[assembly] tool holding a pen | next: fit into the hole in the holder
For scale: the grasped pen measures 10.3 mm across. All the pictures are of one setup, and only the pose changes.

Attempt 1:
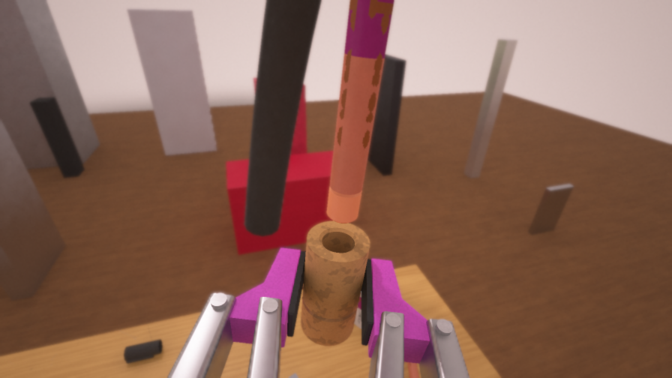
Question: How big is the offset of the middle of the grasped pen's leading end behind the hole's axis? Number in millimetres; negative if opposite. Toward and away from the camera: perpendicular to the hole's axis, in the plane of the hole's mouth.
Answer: 0.0

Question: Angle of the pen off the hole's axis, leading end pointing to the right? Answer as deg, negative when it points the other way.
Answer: 0

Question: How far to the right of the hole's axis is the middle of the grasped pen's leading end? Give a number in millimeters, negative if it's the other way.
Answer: 0.0

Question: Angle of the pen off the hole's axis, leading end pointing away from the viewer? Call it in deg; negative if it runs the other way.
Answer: 0
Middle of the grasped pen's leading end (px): [342, 215]
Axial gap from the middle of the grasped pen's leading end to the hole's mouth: 9.9 mm

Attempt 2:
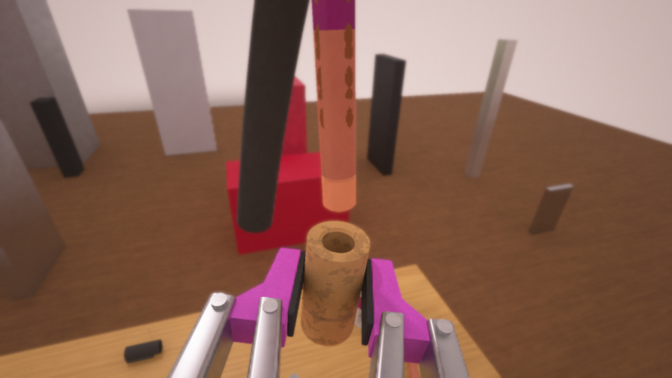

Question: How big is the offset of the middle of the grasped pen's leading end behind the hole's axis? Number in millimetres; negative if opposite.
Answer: -2.1

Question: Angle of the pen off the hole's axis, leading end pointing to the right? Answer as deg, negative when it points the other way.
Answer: +8

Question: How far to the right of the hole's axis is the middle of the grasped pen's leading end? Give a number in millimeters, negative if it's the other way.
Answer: -1.2

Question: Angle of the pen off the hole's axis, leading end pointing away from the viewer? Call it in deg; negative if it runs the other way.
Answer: -2
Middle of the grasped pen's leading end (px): [339, 205]
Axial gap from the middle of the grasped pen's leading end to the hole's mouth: 15.3 mm

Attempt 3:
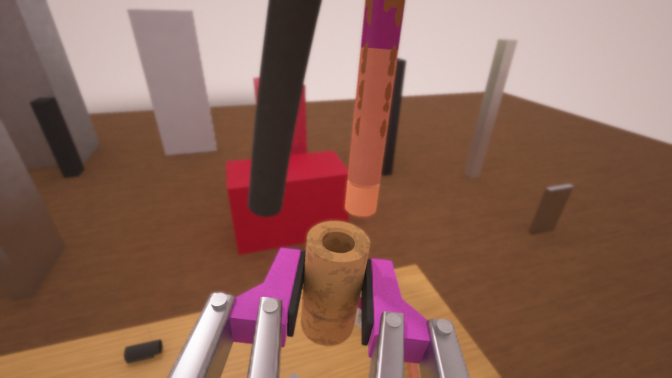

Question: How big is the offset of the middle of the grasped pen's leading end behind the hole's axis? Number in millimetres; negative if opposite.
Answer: +2.3

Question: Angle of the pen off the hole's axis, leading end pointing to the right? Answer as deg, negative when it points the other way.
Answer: +2

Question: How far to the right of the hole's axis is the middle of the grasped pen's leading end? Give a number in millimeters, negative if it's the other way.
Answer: +5.6

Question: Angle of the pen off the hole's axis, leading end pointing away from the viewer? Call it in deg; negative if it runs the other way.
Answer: -7
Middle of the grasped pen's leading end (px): [360, 211]
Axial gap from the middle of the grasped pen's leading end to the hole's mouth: 11.3 mm

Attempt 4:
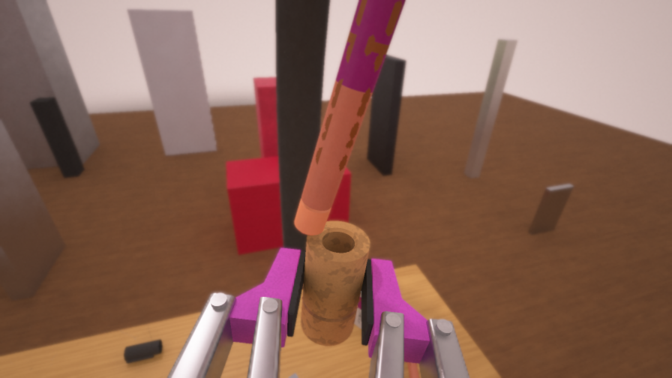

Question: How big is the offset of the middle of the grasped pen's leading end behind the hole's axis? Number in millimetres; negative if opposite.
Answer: +0.7

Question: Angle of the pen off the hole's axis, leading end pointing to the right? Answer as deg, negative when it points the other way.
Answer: -11

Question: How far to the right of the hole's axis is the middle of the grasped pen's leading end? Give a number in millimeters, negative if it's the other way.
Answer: -10.7

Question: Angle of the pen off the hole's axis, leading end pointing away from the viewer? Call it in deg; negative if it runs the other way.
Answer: +2
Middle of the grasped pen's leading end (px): [308, 226]
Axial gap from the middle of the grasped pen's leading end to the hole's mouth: 3.5 mm

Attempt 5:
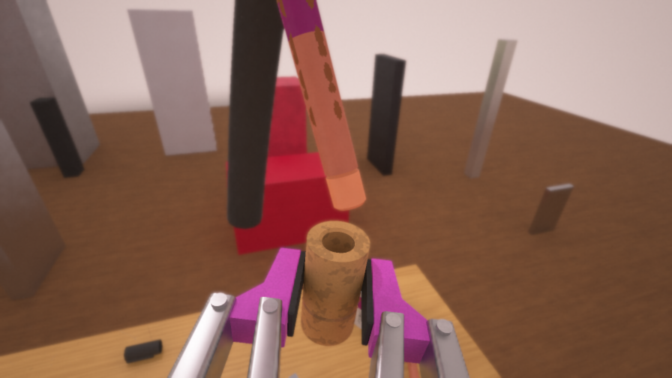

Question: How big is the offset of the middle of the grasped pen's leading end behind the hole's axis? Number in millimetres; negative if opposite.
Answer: -3.3

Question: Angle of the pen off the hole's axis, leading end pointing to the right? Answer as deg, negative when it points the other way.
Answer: +22

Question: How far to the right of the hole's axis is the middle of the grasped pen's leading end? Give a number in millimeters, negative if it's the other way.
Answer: +2.2

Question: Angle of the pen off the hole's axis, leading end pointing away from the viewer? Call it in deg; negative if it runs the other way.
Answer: -14
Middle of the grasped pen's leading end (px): [350, 205]
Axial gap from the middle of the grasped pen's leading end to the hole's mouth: 16.6 mm

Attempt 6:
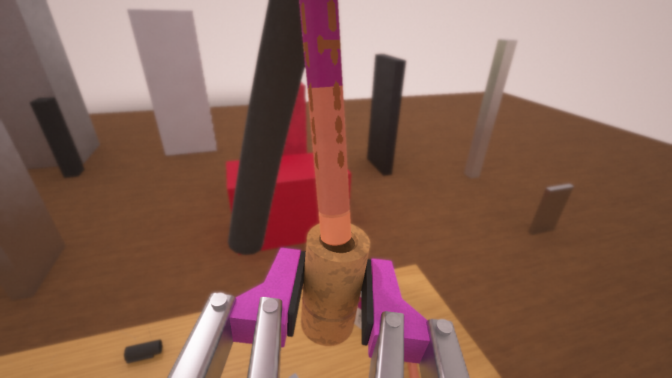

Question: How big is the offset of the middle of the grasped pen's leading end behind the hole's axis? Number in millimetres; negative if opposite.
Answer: -1.5

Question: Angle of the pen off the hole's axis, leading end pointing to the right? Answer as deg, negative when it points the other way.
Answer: +11

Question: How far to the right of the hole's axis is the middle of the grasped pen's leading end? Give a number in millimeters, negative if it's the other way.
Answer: -0.8

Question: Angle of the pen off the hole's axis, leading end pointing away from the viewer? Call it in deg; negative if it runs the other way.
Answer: -10
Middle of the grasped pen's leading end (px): [336, 239]
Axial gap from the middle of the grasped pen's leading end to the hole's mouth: 1.2 mm

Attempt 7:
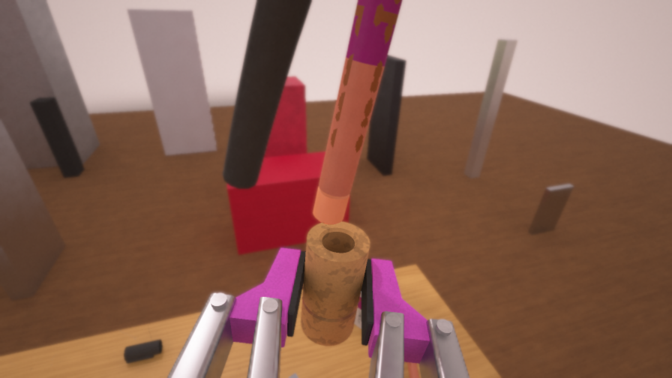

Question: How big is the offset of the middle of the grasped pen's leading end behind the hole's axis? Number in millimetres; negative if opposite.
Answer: +0.1

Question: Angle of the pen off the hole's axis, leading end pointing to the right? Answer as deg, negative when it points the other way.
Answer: -6

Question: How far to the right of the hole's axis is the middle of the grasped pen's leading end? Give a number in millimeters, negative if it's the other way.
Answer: -4.6

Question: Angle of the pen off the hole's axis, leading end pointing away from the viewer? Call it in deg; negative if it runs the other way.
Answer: -1
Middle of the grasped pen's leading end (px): [327, 217]
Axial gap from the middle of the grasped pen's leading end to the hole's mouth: 8.7 mm

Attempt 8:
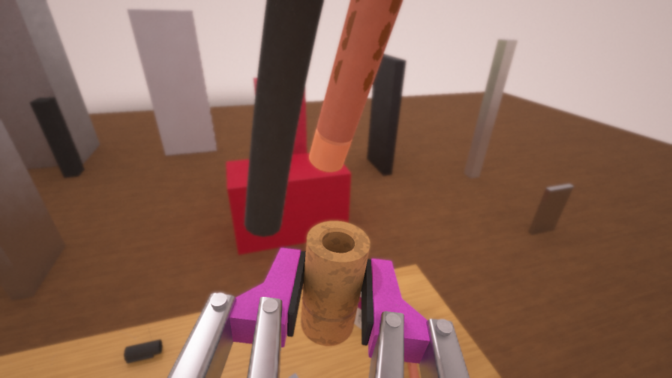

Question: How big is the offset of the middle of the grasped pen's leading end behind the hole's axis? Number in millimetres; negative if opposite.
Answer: -1.3

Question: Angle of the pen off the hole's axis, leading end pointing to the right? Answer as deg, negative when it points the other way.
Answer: -10

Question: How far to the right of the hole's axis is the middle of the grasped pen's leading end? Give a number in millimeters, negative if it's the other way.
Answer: -7.1

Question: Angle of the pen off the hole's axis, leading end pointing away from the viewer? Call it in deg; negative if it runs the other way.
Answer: +12
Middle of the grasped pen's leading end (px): [325, 162]
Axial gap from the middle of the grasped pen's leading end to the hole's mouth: 29.0 mm
